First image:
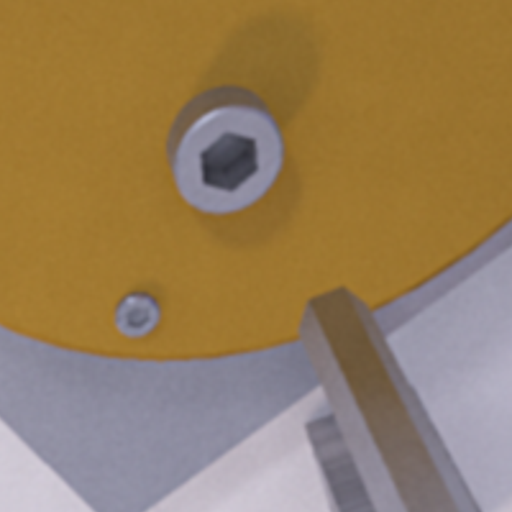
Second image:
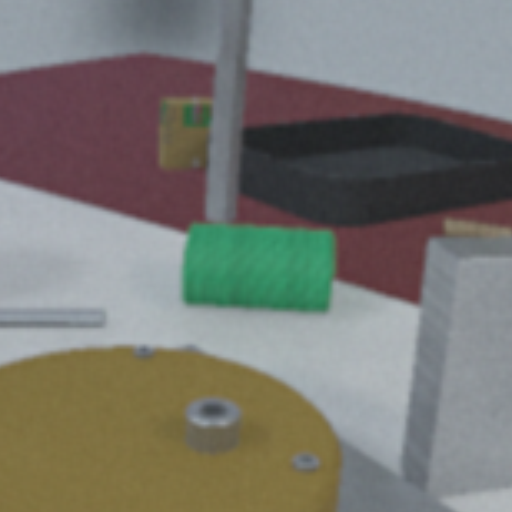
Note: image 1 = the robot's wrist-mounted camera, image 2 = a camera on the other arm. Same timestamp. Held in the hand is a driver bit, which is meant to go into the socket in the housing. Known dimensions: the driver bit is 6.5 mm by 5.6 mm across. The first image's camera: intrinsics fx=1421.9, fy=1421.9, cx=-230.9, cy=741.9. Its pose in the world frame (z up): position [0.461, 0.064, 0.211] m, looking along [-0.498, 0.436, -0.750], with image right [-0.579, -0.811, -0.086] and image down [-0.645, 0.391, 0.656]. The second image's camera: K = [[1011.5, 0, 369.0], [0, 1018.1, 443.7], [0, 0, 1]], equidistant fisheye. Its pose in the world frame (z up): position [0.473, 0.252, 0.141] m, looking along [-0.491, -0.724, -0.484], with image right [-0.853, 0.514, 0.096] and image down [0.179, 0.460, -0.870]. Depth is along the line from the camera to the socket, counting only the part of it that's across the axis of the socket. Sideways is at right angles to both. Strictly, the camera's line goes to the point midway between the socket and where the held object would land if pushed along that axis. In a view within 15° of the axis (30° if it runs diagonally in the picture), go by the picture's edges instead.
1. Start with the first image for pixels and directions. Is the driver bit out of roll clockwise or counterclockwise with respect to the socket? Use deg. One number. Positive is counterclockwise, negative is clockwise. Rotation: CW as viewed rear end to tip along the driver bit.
-20

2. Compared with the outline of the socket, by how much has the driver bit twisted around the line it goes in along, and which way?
Clockwise, 20°.
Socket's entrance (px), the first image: (229, 162)
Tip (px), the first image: (331, 316)
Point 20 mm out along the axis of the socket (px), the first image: (258, 226)
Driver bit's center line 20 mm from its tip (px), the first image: (382, 421)
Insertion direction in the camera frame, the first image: [0.09, -0.66, 0.75]
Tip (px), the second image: (220, 220)
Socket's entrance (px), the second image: (213, 410)
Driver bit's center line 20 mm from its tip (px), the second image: (226, 127)
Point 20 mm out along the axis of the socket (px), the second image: (215, 328)
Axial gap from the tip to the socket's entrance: 43.5 mm
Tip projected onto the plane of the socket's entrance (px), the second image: (213, 404)
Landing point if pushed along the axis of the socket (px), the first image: (254, 157)
